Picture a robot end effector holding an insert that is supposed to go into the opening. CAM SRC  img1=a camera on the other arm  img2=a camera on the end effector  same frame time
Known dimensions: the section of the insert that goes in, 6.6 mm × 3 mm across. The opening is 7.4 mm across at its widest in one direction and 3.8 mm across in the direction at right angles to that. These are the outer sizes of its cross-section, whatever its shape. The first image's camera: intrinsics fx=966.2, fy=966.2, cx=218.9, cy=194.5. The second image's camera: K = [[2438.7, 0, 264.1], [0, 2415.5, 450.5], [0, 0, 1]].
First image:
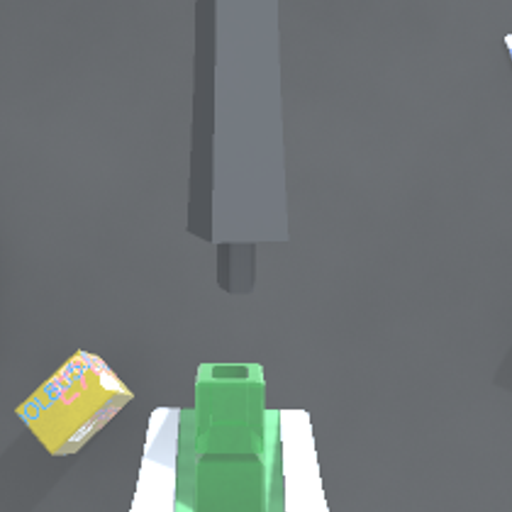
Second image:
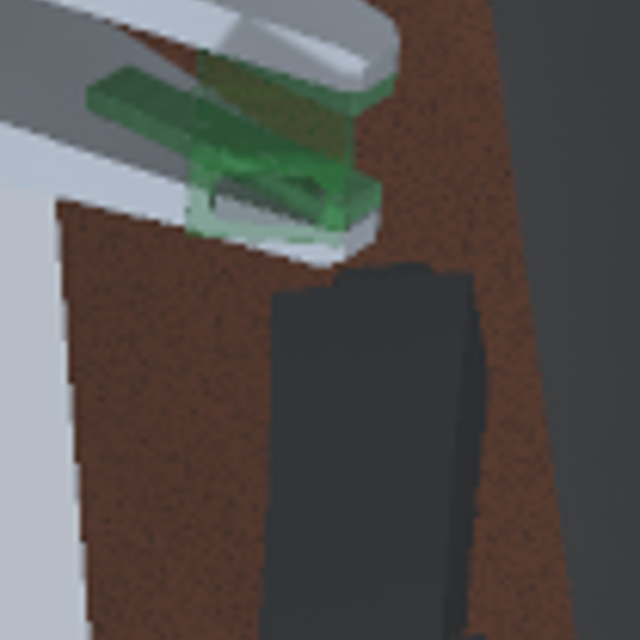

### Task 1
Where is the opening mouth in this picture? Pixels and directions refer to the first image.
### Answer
(230, 372)

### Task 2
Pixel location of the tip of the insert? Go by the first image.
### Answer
(235, 289)

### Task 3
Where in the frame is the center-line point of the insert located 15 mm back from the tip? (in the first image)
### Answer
(235, 154)

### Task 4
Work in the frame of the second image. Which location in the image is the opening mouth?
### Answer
(268, 199)

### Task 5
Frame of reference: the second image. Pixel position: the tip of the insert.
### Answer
(385, 283)

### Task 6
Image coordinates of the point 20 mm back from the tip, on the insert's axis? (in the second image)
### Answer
(372, 481)

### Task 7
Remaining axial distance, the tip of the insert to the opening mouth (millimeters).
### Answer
8 mm

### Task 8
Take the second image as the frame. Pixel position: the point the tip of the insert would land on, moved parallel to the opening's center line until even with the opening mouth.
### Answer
(383, 215)

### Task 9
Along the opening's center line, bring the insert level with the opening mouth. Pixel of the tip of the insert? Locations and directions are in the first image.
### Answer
(235, 358)

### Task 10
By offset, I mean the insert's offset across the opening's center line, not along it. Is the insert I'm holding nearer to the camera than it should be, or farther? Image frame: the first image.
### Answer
It's farther than it should be.

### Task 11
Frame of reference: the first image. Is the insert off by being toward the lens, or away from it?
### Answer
Away from the lens, 8 mm.

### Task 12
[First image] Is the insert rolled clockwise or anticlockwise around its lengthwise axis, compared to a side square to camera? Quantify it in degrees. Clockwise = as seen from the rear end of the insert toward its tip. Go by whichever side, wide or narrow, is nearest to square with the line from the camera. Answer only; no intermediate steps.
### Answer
15° anticlockwise

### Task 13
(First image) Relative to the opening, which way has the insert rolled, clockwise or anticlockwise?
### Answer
anticlockwise

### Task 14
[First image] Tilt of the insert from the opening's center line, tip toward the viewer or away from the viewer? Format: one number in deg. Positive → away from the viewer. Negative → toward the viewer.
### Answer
3

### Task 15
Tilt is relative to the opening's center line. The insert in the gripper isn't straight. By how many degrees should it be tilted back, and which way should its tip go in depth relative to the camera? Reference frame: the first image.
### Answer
3°, tip toward the camera

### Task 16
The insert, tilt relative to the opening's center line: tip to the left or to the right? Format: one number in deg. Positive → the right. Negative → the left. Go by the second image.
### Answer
3

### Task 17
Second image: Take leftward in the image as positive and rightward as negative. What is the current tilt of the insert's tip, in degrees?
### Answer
-3°

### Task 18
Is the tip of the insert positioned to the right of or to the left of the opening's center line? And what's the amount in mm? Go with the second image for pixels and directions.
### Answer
7 mm right
